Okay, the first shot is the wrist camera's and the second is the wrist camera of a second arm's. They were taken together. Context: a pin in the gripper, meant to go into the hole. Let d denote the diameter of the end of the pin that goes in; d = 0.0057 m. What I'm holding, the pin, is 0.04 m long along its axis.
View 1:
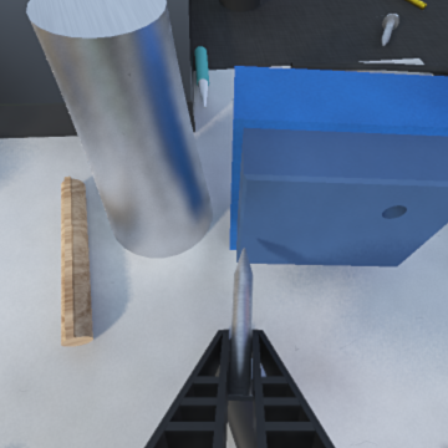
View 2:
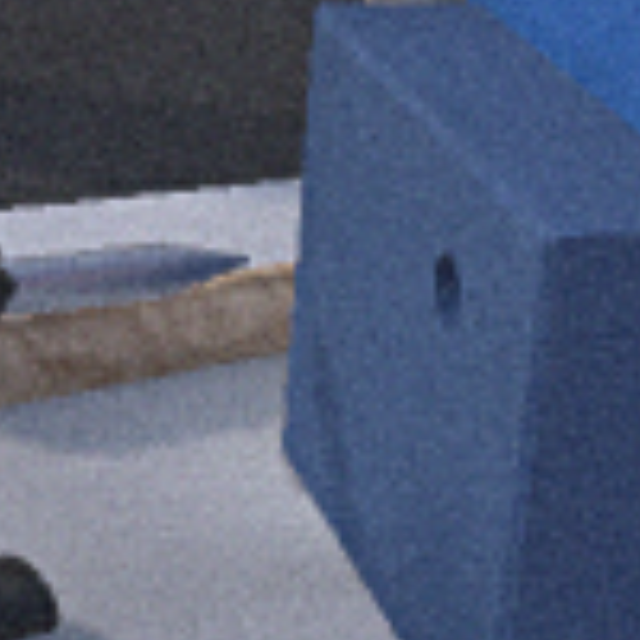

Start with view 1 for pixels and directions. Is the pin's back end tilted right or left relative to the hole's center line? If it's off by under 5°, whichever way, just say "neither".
neither
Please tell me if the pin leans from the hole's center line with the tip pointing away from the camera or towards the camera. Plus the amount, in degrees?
towards, 4°
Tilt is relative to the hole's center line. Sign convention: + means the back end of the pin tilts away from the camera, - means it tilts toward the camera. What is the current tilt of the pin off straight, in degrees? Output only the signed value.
+4
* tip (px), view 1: [244, 248]
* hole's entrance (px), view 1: [394, 212]
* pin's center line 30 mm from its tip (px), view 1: [240, 355]
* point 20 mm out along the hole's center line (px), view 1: [415, 279]
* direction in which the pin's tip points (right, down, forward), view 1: [0.04, -0.90, 0.44]
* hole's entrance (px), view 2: [447, 291]
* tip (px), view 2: [247, 259]
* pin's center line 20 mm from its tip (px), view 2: [48, 283]
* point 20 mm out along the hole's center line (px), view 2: [212, 302]
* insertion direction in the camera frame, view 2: [0.97, -0.02, 0.25]
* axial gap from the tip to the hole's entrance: 5.2 mm
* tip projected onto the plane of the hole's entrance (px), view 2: [298, 257]
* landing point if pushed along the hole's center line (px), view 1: [244, 233]
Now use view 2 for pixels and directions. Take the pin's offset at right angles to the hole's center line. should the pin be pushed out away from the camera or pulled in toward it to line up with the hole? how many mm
pulled in toward the camera, 42.8 mm
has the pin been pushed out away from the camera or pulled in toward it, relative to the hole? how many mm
pushed out away from the camera, 42.8 mm
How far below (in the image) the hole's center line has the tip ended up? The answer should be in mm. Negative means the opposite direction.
-3.6
